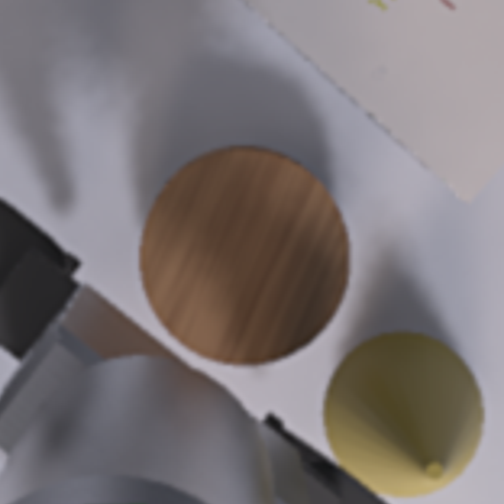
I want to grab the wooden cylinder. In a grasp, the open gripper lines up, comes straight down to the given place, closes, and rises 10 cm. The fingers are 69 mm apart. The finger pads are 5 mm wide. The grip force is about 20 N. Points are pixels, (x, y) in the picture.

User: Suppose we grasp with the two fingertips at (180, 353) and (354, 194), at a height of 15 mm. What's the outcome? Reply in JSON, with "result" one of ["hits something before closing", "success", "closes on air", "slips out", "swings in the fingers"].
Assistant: {"result": "success"}
